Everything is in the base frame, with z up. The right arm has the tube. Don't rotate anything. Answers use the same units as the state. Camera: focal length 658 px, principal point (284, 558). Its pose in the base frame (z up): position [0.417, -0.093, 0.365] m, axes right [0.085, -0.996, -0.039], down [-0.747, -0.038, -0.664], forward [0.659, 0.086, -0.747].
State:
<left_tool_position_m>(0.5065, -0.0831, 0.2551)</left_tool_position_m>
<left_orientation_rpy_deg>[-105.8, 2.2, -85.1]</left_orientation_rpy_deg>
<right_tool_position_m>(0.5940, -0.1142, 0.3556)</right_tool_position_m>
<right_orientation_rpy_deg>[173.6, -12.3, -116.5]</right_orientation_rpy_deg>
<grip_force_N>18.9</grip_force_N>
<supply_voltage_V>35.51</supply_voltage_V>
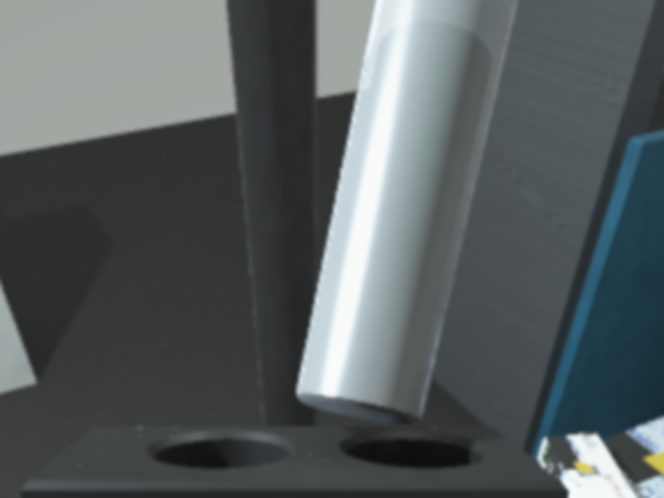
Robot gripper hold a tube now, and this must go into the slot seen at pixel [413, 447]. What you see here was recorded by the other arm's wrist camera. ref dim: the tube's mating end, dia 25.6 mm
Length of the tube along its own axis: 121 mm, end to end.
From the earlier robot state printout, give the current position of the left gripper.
(0.5065, -0.0831, 0.2551)
